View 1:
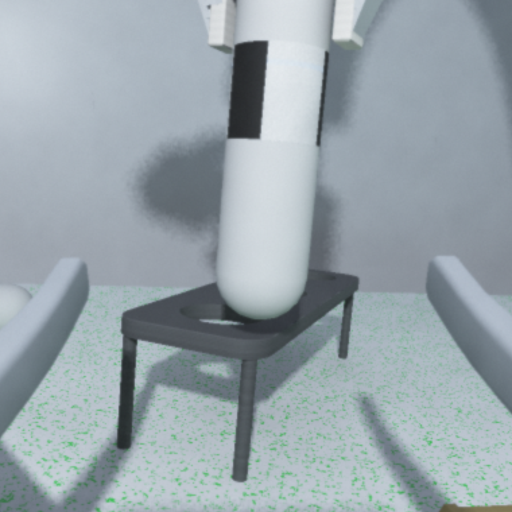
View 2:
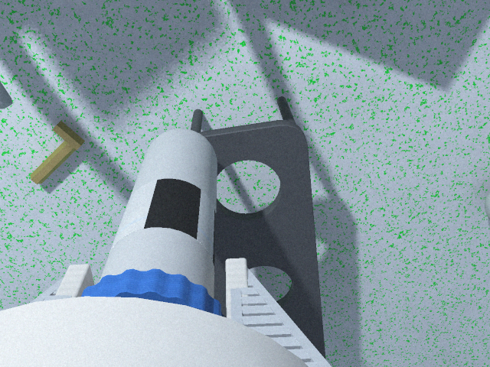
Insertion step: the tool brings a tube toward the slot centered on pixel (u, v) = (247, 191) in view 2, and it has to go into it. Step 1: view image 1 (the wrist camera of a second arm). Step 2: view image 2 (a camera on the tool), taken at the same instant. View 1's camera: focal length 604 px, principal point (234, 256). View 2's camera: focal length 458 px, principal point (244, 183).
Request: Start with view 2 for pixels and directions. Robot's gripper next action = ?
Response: Shift the tube 28 mm right and 23 mm to the far side. Then slide it straight in.

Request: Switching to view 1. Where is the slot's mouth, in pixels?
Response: (222, 313)

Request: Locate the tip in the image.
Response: (257, 317)

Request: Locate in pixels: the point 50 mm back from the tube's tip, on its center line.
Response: (271, 152)

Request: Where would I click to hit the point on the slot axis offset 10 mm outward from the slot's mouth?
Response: (224, 286)

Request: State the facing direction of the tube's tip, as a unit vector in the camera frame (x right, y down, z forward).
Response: [-0.08, 0.99, 0.13]

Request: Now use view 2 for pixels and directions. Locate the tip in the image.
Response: (183, 150)

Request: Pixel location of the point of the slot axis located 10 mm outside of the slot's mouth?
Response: (248, 202)

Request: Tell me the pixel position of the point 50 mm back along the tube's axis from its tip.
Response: (171, 213)

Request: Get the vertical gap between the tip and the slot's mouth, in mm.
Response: 8 mm

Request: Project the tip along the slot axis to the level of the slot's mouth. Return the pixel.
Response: (185, 143)

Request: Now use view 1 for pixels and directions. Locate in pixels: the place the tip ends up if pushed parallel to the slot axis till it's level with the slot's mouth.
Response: (255, 341)

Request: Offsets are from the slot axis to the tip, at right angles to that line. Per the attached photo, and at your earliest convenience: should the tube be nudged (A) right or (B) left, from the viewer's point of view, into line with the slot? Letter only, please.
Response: B

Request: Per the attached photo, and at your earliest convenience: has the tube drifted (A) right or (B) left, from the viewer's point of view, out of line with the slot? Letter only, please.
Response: A
